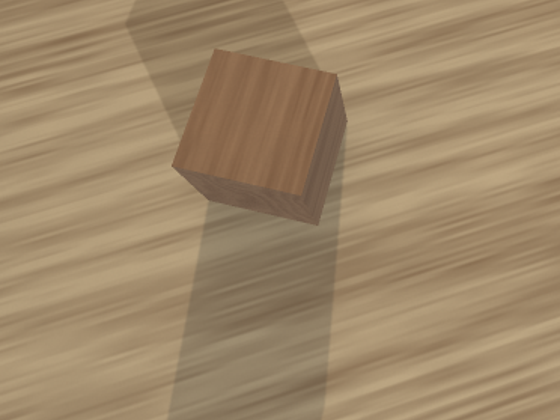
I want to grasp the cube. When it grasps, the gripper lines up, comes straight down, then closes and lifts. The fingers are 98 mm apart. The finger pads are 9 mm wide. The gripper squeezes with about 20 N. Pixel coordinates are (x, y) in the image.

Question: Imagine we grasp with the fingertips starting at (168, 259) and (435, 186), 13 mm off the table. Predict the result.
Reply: It slips out as the fingers close.
